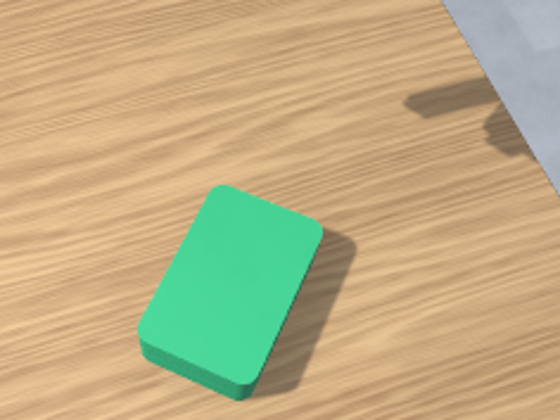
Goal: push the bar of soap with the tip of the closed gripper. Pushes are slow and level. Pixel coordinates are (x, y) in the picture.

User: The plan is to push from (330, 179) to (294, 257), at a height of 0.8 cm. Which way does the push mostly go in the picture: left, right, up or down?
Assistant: down

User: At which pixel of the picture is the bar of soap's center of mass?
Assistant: (230, 290)

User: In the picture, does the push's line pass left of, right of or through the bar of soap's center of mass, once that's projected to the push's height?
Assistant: Right of it

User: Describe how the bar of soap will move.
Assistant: It slides, and turns clockwise by about 10° (seen from above).
